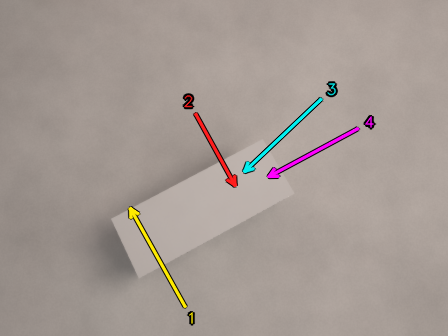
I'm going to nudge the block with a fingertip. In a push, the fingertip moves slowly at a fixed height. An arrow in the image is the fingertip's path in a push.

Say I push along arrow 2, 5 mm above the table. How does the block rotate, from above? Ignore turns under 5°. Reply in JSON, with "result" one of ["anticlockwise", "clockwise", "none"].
{"result": "clockwise"}
